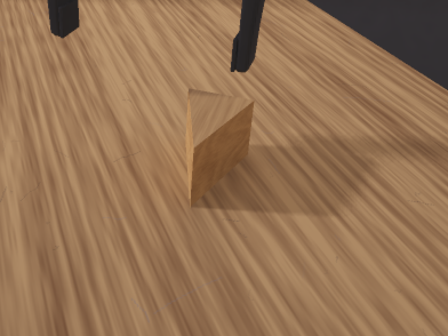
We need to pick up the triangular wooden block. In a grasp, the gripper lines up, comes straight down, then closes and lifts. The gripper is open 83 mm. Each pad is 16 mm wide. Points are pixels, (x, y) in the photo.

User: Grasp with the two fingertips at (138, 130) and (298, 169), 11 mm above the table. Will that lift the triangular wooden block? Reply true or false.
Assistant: true
